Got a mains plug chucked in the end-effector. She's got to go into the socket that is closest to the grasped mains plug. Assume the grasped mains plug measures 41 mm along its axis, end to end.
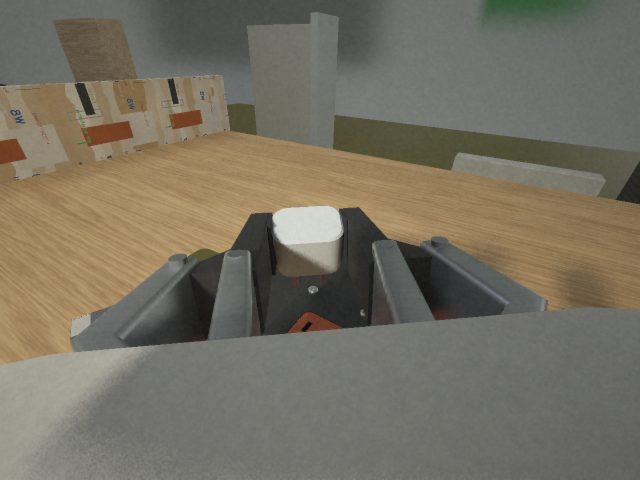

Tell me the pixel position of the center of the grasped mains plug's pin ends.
(309, 279)

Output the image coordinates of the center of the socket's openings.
(316, 331)

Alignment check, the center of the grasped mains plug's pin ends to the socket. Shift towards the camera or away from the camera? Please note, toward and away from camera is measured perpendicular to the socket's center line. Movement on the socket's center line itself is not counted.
towards

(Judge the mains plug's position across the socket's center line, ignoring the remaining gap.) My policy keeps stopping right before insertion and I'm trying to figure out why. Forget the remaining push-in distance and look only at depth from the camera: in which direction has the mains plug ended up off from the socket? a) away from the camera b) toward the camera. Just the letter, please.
a

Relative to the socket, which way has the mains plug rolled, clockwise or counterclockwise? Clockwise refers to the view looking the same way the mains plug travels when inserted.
counterclockwise

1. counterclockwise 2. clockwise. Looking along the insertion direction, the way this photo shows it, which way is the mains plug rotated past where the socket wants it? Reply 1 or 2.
1

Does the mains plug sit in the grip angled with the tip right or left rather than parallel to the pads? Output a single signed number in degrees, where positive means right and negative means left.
0

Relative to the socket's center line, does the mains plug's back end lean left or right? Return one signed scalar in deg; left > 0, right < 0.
1

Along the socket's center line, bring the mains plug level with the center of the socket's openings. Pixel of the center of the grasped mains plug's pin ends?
(309, 328)

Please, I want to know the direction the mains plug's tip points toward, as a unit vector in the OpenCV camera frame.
[-0.01, 0.64, 0.76]

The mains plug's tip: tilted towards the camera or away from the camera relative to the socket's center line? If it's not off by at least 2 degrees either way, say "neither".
away

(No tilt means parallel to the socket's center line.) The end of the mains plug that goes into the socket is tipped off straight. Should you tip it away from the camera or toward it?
toward

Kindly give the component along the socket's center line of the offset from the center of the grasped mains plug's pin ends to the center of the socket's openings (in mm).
34.9

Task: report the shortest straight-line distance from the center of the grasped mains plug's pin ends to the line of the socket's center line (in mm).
4.6
